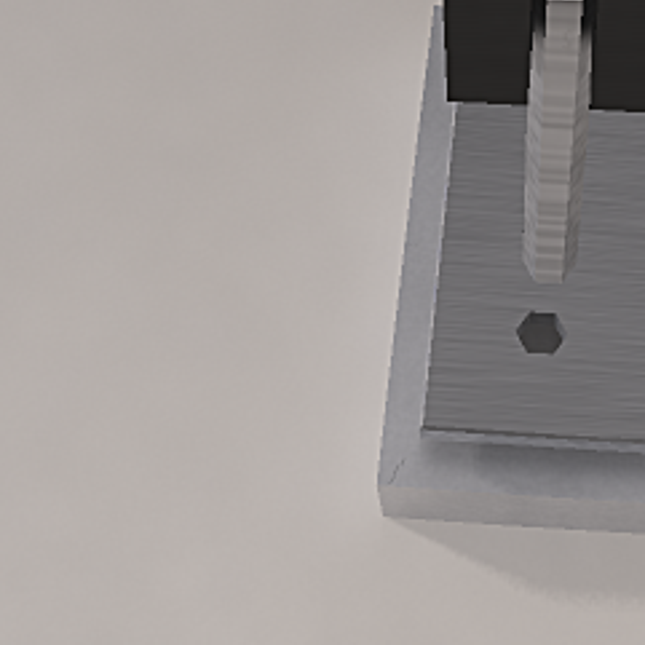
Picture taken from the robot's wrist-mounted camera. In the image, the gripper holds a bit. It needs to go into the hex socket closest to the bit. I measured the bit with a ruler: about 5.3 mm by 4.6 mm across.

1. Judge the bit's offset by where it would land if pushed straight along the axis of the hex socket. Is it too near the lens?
Yes
